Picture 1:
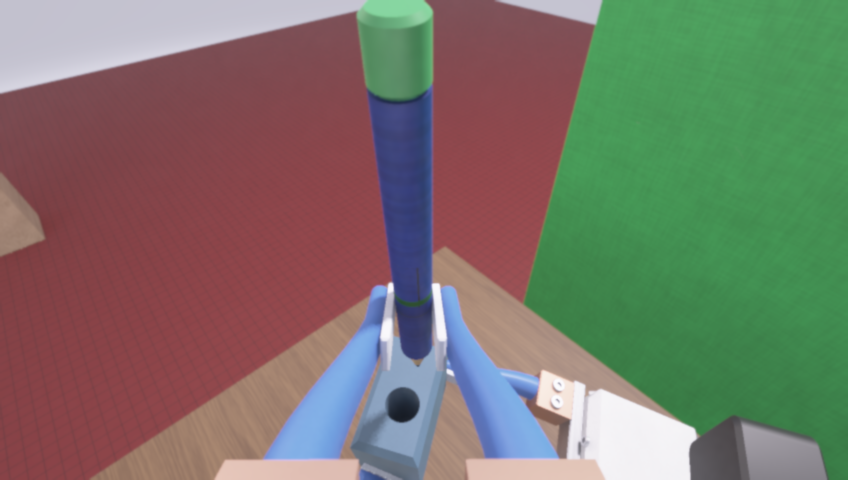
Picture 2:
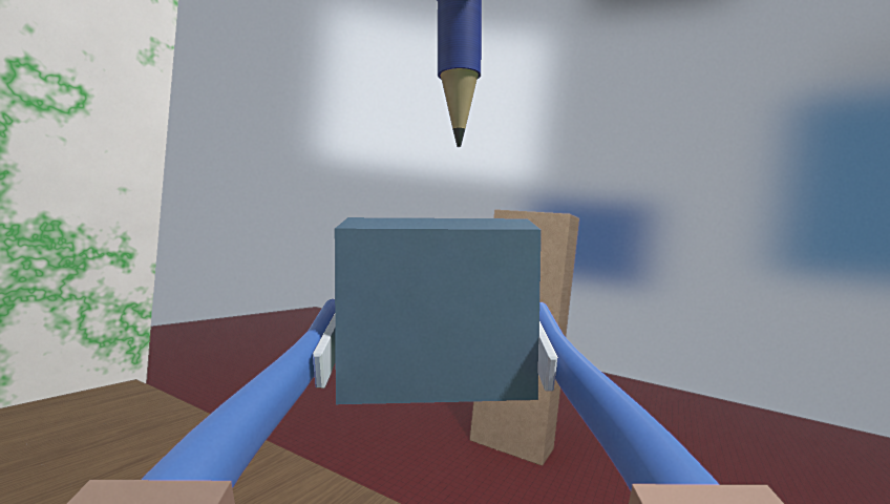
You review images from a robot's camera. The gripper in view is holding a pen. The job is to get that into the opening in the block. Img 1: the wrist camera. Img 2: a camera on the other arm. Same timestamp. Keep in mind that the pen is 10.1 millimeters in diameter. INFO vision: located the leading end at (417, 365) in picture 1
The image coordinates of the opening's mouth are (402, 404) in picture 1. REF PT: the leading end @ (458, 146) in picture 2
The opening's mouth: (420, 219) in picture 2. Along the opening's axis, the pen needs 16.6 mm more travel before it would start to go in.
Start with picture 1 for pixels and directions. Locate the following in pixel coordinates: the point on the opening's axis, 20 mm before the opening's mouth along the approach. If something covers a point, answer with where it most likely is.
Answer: (398, 383)
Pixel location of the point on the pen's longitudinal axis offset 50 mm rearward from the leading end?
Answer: (412, 284)
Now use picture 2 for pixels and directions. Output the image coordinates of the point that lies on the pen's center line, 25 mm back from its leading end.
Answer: (459, 36)
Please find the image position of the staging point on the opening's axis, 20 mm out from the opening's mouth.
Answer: (420, 135)
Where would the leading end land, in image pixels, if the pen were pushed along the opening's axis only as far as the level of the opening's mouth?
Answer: (458, 218)
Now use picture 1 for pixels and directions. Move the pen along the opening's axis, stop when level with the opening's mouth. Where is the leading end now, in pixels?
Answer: (419, 383)
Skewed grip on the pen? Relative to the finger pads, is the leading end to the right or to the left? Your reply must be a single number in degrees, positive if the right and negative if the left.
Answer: 2
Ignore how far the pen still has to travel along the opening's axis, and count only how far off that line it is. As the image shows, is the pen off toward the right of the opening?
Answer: Yes
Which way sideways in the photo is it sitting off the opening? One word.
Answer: right
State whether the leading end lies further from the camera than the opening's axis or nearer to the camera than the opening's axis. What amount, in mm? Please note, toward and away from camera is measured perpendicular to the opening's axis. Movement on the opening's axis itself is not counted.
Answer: Further, 7 mm
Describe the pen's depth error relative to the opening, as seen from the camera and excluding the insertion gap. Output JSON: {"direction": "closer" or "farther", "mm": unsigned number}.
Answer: {"direction": "farther", "mm": 7}
